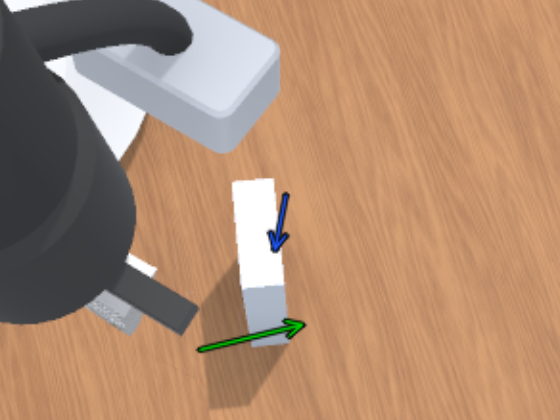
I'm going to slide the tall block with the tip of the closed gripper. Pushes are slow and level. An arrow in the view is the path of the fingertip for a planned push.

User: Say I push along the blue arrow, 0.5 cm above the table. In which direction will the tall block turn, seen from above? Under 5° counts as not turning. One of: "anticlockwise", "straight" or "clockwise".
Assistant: straight
